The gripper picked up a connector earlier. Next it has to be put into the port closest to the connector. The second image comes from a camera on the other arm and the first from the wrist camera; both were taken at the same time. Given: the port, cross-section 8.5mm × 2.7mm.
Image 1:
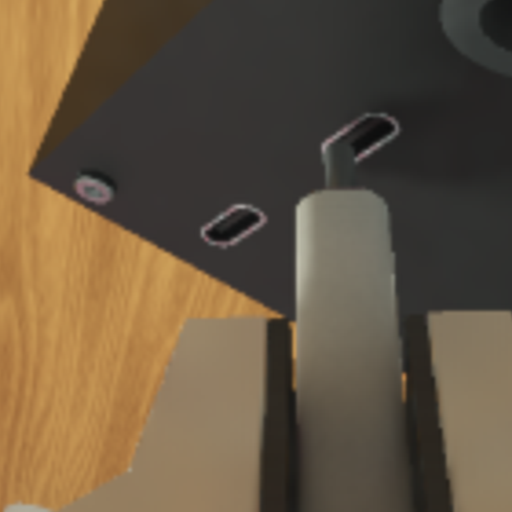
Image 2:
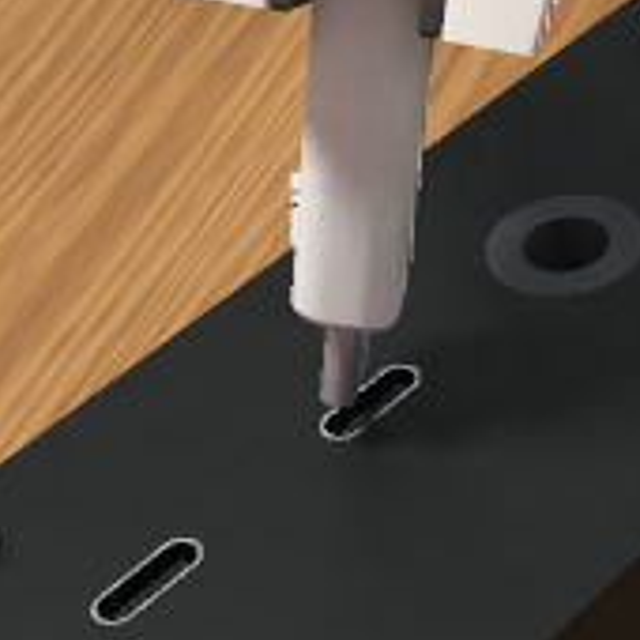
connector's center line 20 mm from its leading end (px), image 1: (349, 371)
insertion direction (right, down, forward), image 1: [0.26, -0.69, 0.68]
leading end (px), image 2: (344, 381)
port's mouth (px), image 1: (360, 138)
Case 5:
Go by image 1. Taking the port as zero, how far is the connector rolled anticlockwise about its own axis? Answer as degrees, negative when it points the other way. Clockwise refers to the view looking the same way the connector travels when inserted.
+37
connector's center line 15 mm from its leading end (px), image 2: (360, 187)
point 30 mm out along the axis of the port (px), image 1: (275, 482)
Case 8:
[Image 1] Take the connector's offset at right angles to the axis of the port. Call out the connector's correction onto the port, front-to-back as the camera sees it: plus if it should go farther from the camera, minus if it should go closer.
-1.5 mm
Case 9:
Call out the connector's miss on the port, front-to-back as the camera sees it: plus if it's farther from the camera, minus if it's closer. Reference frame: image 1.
+1.5 mm
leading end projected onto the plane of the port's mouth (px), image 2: (353, 414)
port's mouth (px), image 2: (370, 401)
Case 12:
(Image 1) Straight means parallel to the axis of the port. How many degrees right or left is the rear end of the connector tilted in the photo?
12° right.
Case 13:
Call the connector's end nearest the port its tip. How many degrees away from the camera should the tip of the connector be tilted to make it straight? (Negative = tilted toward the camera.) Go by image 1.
-15°
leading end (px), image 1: (340, 176)
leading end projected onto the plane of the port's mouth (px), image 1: (348, 145)
